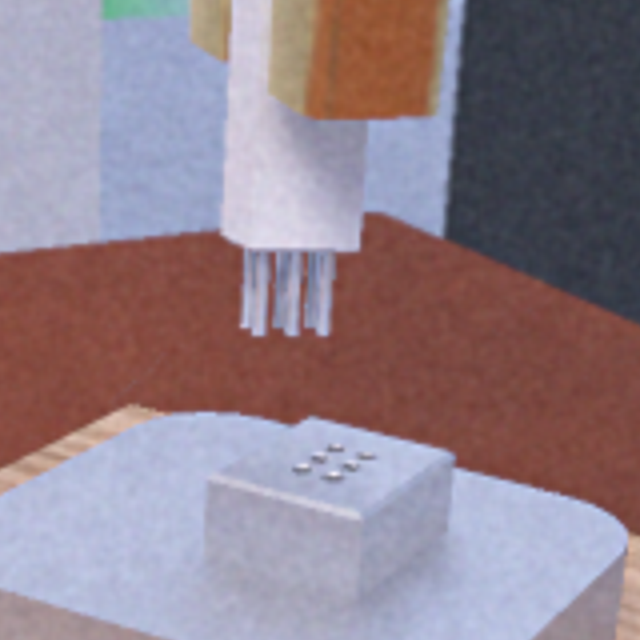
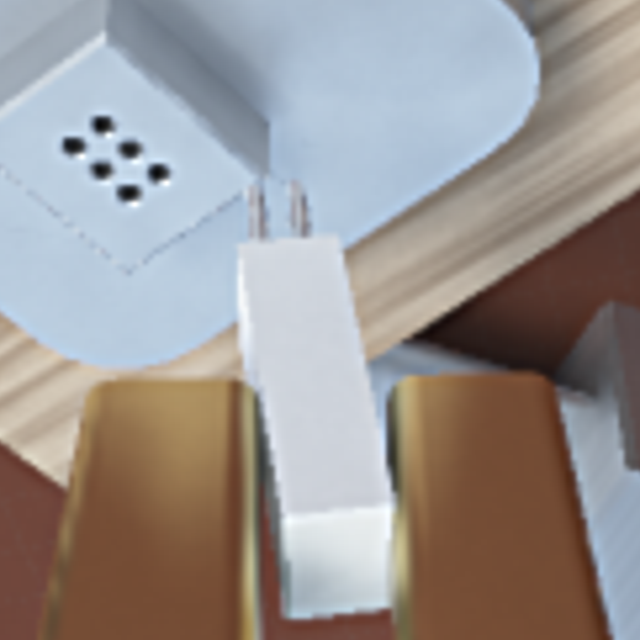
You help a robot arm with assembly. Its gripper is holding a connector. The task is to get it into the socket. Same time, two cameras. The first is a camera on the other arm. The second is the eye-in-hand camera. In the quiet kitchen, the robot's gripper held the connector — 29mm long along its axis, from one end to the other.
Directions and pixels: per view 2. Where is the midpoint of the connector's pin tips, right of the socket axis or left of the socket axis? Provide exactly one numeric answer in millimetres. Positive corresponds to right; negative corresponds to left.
10.1
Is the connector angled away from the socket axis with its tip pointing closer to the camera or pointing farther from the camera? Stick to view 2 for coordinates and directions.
Closer
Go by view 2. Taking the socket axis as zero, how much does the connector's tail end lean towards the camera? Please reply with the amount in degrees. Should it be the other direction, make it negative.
-2
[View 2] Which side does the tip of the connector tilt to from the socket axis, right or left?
Left
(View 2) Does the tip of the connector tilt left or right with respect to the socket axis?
Left
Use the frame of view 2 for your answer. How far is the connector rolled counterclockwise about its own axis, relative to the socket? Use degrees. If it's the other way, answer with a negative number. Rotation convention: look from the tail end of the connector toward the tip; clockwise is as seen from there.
-40
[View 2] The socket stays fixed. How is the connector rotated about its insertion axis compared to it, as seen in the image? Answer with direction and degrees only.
clockwise 40 degrees
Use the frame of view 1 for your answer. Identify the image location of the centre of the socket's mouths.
(334, 462)
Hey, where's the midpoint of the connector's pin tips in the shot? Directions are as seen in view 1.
(285, 330)
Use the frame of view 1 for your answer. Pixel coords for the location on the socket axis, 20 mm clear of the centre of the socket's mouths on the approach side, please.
(353, 190)
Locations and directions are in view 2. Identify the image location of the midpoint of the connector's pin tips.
(275, 219)
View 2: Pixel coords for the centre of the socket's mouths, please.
(116, 161)
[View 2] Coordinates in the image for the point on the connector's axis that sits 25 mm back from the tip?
(330, 514)
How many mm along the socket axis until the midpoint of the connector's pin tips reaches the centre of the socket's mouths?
6.7 mm
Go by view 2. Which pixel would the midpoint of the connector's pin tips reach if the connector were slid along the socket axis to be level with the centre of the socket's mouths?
(275, 154)
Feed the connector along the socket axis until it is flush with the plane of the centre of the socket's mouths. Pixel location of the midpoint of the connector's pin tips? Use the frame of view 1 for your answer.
(280, 414)
